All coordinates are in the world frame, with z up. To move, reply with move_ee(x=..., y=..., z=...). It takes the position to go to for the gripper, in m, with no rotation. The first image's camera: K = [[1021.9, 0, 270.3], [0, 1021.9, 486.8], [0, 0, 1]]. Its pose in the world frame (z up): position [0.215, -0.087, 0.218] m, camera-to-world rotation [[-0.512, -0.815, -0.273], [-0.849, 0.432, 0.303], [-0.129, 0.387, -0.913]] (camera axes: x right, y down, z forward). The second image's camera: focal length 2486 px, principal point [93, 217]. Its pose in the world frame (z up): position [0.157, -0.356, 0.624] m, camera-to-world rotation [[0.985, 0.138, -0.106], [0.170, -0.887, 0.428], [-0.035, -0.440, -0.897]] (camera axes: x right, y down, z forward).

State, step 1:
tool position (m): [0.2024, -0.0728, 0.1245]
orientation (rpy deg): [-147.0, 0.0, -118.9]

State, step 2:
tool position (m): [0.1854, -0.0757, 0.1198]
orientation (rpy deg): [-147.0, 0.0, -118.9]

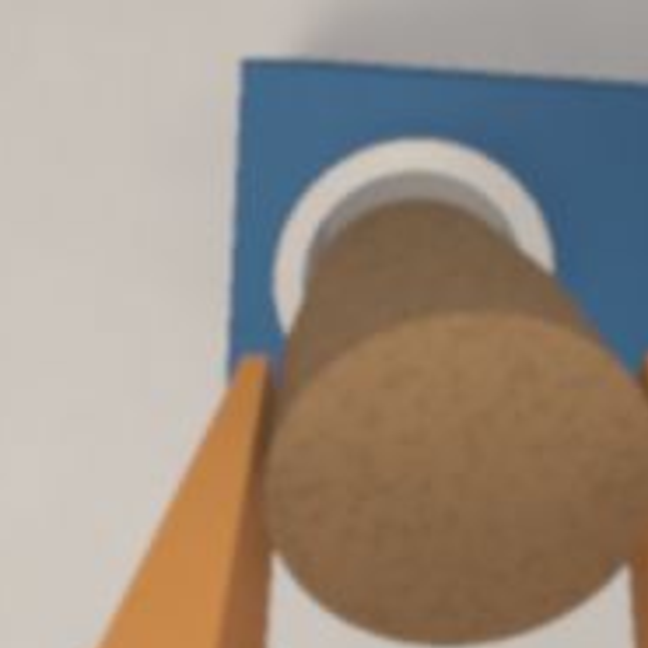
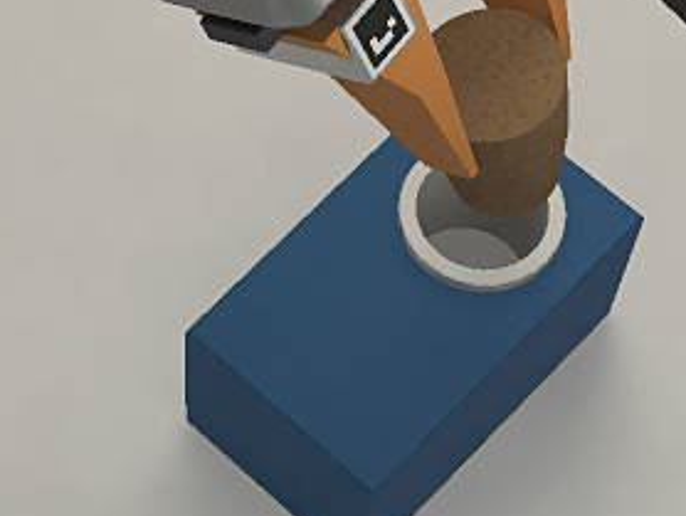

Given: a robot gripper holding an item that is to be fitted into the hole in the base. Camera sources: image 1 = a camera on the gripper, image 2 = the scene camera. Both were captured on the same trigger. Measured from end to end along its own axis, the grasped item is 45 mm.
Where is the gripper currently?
[0.1854, -0.0757, 0.1198]
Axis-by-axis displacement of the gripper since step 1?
[-0.0170, -0.0029, -0.0047]
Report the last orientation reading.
[-147.0, 0.0, -118.9]
